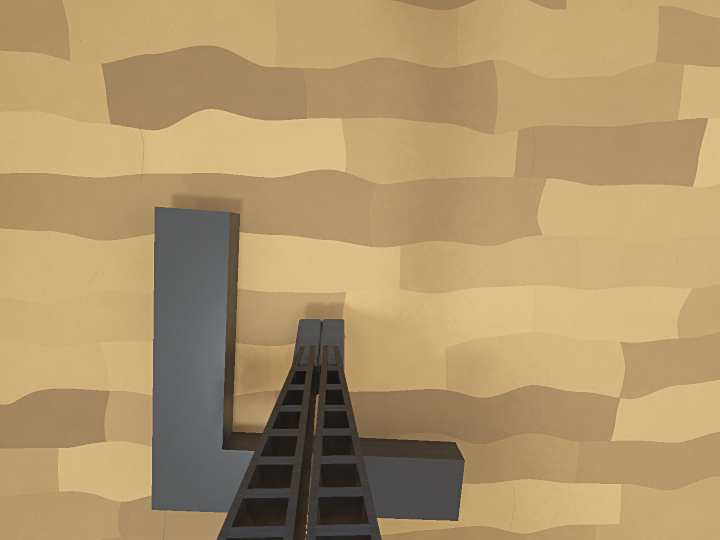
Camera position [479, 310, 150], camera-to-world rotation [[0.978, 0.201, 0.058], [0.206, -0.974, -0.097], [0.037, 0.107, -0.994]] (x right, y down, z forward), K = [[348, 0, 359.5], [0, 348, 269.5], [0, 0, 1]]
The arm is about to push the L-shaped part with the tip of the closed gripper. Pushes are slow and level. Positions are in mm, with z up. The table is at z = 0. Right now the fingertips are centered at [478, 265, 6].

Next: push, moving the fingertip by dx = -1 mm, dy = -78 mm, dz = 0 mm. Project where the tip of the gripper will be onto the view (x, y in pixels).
[286, 501]

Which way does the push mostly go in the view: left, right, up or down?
down

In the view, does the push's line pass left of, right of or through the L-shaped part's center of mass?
Right of it

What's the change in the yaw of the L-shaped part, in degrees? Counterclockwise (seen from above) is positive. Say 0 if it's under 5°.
-15

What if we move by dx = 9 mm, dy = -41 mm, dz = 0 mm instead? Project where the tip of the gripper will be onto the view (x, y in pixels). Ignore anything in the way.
[324, 427]

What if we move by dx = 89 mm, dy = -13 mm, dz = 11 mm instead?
[527, 413]

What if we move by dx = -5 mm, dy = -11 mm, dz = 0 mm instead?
[305, 357]
